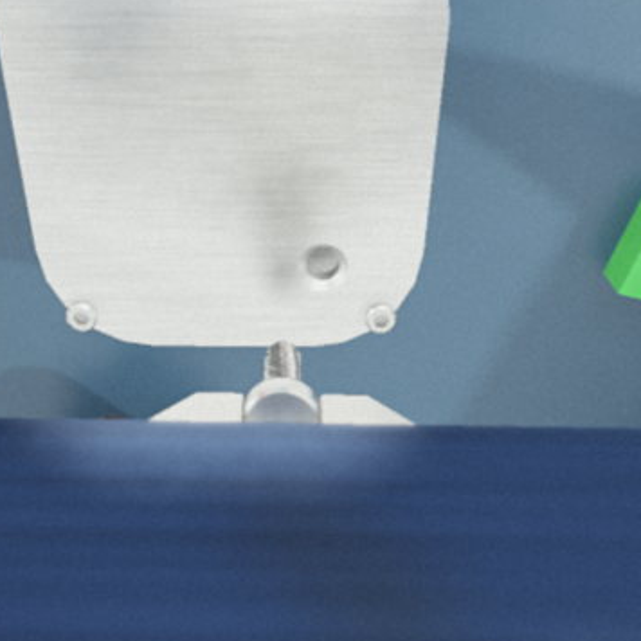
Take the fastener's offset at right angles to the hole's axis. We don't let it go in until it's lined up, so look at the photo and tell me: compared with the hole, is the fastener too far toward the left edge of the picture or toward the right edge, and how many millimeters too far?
Toward the left edge, 6 mm
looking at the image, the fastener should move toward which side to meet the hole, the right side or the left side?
the right side
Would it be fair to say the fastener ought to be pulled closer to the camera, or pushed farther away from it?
pulled
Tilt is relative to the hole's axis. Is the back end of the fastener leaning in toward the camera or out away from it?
toward
